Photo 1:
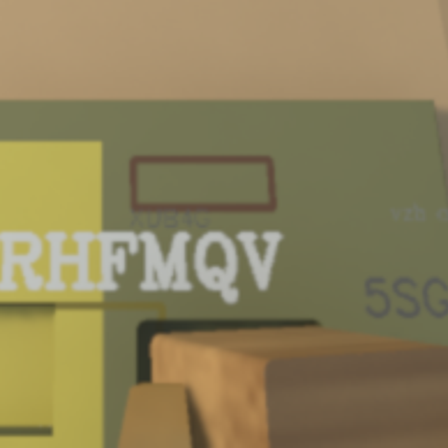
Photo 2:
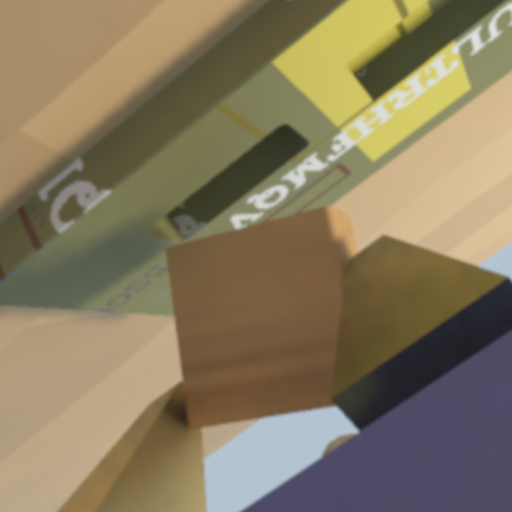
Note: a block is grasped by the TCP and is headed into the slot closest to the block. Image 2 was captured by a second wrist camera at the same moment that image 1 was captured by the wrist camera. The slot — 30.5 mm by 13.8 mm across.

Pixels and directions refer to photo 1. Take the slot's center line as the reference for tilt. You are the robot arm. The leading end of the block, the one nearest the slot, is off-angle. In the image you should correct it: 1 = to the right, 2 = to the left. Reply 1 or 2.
1

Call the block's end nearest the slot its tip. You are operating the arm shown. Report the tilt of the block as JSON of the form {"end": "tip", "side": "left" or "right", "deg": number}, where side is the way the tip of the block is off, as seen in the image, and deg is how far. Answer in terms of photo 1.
{"end": "tip", "side": "left", "deg": 23}

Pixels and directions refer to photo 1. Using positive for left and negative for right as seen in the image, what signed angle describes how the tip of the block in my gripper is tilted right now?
23°
